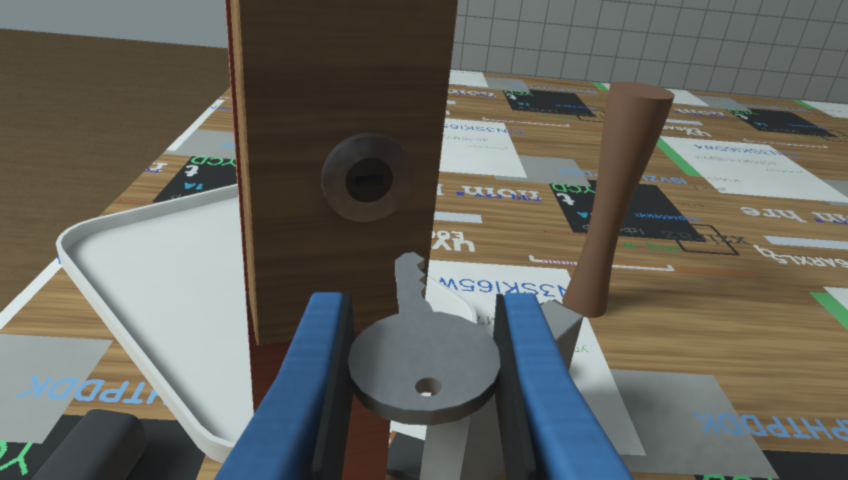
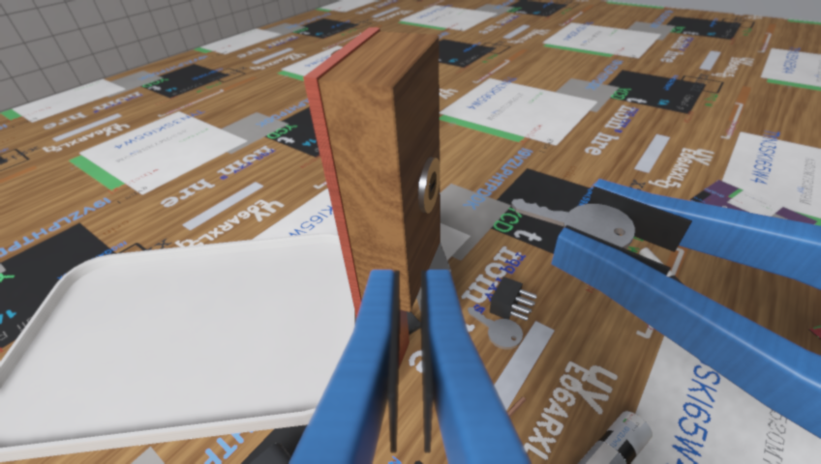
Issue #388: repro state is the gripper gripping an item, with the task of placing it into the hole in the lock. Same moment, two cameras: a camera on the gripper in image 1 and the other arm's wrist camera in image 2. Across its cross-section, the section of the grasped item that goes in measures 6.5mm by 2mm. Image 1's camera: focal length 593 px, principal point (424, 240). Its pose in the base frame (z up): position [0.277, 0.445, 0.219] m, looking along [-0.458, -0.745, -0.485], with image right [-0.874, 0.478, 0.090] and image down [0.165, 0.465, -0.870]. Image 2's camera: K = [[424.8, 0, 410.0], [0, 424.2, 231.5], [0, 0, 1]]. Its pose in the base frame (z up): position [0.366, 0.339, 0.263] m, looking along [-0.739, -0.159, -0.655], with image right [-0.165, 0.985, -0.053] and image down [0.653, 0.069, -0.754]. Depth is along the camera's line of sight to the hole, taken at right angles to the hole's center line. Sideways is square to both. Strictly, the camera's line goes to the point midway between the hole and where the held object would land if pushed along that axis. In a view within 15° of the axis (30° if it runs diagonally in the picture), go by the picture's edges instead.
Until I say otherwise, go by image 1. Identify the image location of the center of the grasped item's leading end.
(409, 256)
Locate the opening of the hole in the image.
(369, 180)
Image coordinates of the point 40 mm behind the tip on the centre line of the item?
(427, 388)
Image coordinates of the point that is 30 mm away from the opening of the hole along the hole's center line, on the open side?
(404, 236)
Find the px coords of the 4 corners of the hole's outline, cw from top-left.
(355, 176), (383, 174), (382, 184), (355, 186)
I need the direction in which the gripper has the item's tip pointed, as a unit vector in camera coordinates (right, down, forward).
[-0.09, -0.48, 0.87]
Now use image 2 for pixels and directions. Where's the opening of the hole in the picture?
(432, 185)
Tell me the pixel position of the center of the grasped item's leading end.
(512, 203)
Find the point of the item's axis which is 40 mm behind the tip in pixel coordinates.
(615, 233)
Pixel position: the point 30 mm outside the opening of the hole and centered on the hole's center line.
(502, 196)
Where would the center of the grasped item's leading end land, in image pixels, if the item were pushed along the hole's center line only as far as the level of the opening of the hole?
(432, 190)
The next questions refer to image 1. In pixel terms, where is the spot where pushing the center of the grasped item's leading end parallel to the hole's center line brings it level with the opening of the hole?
(369, 189)
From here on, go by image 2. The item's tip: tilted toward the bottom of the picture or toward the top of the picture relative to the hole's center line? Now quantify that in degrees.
Up, 8°
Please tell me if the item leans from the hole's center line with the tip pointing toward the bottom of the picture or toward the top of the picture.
Up
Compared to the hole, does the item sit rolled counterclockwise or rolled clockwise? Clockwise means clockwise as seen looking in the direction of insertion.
Counterclockwise
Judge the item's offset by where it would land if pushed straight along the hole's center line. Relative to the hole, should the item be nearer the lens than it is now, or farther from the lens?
Nearer
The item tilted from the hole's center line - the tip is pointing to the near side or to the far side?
Far side
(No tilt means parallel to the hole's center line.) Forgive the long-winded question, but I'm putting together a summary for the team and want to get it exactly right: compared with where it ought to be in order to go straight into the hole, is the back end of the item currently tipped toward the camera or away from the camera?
Toward
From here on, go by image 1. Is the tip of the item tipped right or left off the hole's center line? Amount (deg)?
Right, 11°
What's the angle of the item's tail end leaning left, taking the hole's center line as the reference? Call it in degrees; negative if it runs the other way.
11
